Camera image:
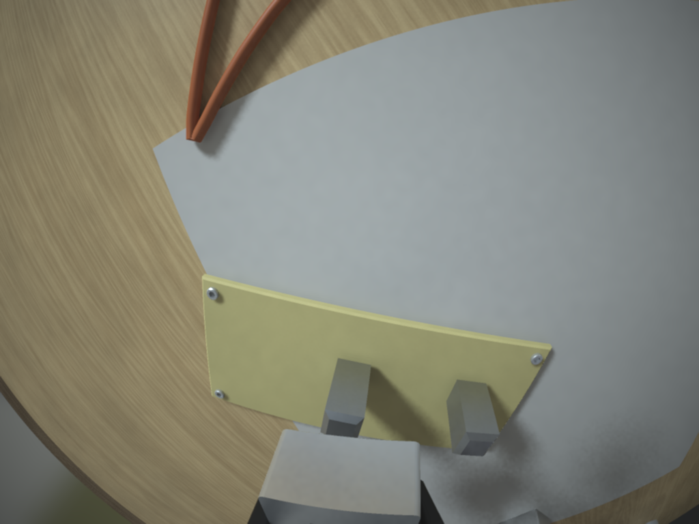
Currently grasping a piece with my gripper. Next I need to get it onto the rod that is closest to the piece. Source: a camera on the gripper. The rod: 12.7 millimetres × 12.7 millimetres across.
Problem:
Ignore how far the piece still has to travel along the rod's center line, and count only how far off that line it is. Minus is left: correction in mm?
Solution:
-5.0 mm
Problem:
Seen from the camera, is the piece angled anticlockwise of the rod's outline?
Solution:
Yes
